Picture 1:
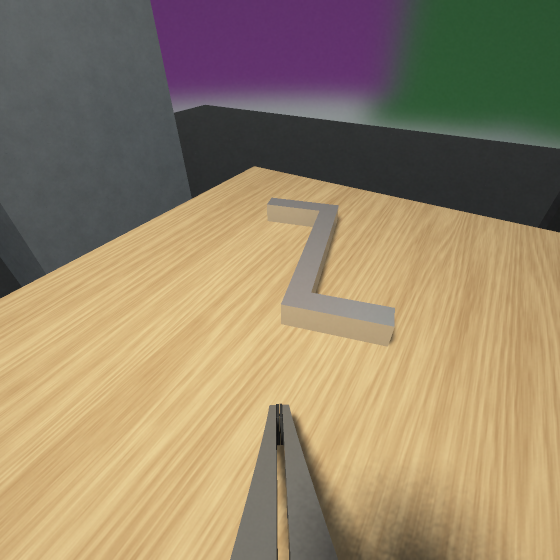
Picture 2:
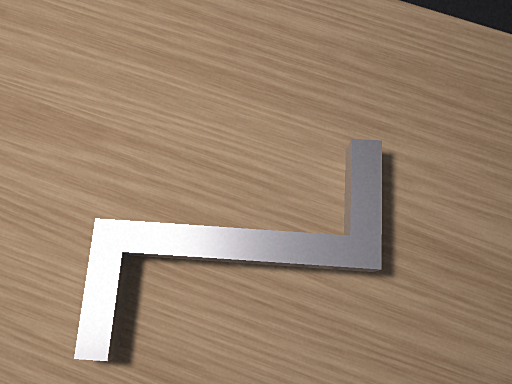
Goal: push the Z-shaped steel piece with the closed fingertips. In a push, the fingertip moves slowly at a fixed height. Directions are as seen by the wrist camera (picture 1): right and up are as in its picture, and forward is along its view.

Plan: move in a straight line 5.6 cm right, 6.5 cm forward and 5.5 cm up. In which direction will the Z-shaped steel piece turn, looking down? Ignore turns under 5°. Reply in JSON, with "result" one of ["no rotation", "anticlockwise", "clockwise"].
{"result": "anticlockwise"}

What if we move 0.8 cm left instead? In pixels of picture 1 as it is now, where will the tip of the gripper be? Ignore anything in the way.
(263, 416)

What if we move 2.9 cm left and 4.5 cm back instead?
(188, 478)

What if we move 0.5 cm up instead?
(279, 406)

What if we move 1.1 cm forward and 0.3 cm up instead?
(279, 401)

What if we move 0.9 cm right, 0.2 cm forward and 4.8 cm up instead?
(297, 314)
